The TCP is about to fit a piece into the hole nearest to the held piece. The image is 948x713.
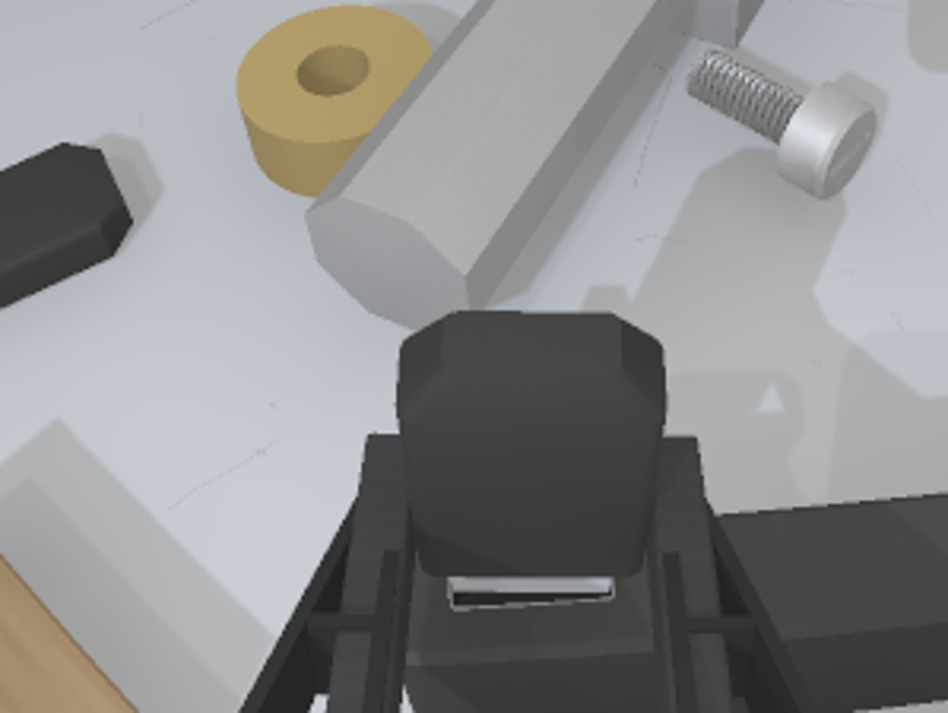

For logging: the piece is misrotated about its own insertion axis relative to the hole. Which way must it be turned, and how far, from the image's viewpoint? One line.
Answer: counterclockwise 3 degrees
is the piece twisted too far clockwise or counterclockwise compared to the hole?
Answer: clockwise
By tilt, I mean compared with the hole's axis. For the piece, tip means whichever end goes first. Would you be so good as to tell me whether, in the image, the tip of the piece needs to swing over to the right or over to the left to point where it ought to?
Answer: It needs to swing 3° over to the right.
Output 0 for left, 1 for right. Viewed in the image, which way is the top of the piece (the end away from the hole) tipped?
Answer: 1
